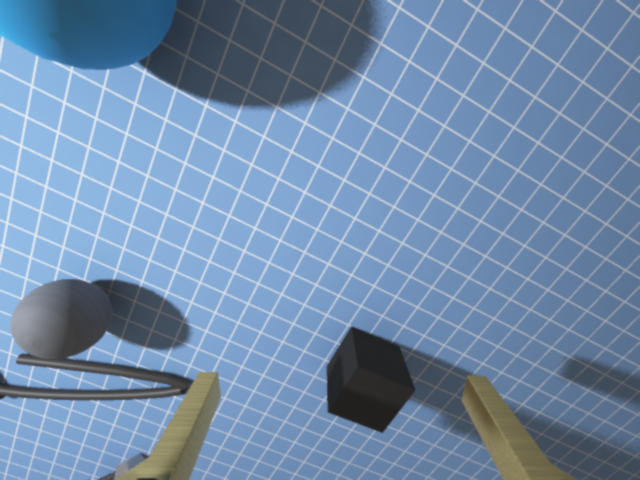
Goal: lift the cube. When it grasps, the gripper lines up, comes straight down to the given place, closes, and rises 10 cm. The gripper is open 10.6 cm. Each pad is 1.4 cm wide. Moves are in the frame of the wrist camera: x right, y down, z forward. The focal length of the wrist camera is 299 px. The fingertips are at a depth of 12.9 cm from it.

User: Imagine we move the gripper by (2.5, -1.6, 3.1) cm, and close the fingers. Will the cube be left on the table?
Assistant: Yes.
